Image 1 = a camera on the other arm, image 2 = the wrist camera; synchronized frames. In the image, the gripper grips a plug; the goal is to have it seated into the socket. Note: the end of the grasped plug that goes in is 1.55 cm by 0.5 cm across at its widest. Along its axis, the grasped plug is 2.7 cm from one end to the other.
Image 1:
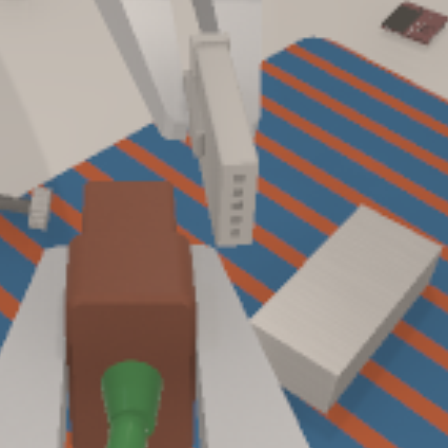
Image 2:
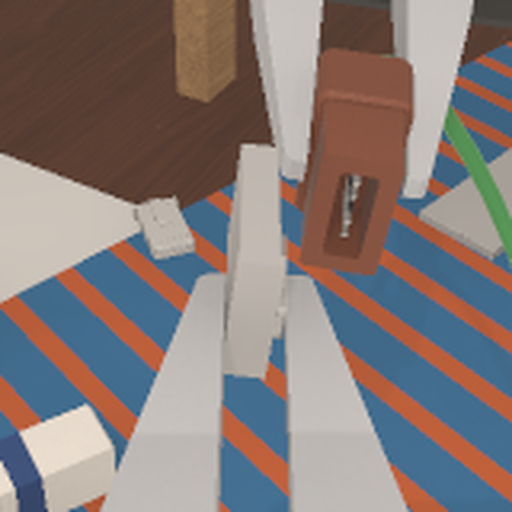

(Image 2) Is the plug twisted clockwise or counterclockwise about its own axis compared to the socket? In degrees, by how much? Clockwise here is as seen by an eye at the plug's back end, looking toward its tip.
0°
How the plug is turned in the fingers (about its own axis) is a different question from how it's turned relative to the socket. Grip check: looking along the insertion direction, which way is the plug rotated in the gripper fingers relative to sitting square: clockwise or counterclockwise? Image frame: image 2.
Clockwise
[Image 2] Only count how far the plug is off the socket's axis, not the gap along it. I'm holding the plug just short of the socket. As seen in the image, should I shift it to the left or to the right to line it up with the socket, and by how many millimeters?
To the right, 13.8 mm
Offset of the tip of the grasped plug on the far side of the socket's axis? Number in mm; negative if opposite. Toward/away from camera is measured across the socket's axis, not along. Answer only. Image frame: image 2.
-5.8
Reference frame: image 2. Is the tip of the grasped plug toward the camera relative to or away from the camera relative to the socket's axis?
toward
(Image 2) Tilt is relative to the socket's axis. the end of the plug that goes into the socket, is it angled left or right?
left
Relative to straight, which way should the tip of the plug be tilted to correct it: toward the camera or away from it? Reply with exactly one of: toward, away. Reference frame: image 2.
toward
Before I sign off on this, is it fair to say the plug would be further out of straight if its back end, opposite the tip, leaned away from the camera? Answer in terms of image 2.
No
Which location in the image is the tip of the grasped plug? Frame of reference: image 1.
(237,206)
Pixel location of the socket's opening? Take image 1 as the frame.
(129,250)
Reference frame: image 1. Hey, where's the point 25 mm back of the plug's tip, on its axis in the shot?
(209,88)
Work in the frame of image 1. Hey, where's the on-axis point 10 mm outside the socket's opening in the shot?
(128,205)
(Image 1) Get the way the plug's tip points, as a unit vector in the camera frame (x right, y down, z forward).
[0.06, 0.62, -0.78]
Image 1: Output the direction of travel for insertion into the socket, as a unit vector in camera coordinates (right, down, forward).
[-0.01, 0.50, -0.87]
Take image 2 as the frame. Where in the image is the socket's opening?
(350,217)
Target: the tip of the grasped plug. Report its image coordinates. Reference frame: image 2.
(252,191)
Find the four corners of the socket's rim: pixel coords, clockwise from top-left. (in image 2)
(340,172), (380,178), (359,259), (321,253)
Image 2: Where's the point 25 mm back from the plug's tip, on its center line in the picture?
(251,309)
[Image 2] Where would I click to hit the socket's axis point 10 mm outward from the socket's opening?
(348,268)
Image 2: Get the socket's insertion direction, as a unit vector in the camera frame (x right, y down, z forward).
[0.14, -0.62, 0.77]
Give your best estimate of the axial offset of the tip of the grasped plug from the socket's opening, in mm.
3.0 mm
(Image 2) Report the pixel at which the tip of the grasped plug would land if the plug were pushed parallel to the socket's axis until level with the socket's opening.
(254,177)
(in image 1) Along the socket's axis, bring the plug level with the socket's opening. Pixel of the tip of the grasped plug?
(239,220)
